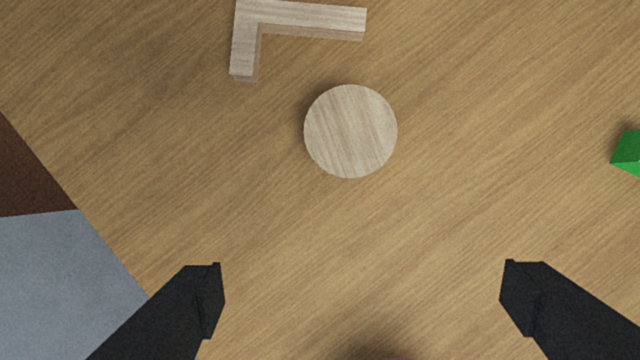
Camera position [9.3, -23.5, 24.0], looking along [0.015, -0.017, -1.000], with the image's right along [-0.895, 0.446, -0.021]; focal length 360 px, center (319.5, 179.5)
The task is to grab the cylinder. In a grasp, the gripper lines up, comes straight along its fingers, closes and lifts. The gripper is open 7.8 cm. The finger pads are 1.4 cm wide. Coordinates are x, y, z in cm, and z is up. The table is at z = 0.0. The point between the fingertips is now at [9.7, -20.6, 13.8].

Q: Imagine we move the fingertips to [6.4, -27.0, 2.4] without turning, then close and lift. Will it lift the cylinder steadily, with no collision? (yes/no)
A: yes

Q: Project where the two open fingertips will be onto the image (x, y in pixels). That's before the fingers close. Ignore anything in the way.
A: [280, 109] and [411, 106]

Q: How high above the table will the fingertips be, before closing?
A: 2.4 cm
